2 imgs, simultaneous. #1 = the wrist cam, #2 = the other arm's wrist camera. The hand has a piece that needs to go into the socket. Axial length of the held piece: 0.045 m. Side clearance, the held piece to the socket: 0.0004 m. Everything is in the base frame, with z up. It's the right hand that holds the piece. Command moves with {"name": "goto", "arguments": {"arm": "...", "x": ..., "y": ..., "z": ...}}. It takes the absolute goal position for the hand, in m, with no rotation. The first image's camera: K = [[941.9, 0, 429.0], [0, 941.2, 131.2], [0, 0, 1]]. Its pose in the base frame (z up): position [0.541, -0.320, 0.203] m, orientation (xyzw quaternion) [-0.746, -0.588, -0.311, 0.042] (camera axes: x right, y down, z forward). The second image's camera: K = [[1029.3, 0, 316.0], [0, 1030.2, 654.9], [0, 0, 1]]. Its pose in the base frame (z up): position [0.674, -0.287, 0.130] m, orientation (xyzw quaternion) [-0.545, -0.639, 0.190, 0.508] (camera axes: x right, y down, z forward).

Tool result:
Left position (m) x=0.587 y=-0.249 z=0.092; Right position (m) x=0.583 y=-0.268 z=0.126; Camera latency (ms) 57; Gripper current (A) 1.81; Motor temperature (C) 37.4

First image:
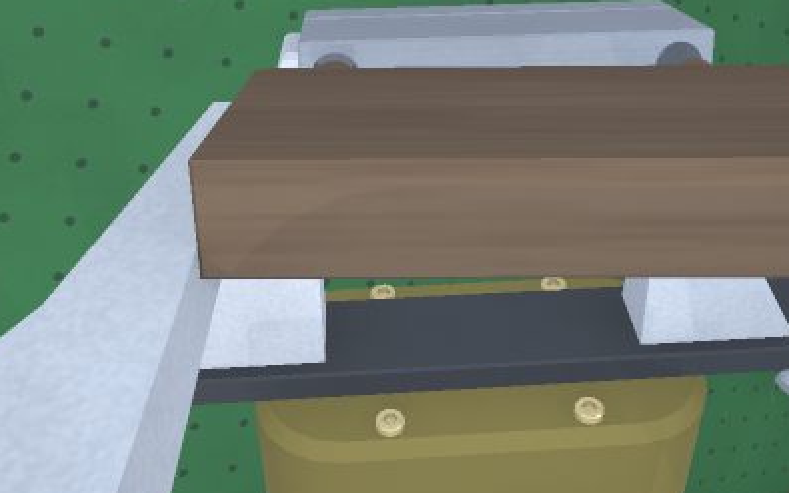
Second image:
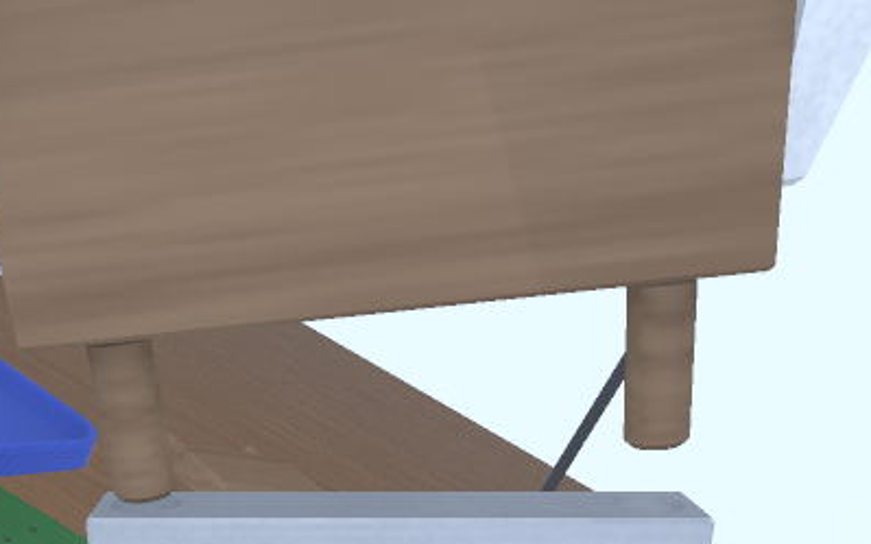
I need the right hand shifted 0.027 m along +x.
{"name": "goto", "arguments": {"arm": "right", "x": 0.610, "y": -0.268, "z": 0.126}}
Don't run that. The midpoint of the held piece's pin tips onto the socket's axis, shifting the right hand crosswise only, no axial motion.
{"name": "goto", "arguments": {"arm": "right", "x": 0.583, "y": -0.268, "z": 0.126}}
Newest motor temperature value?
37.4 C
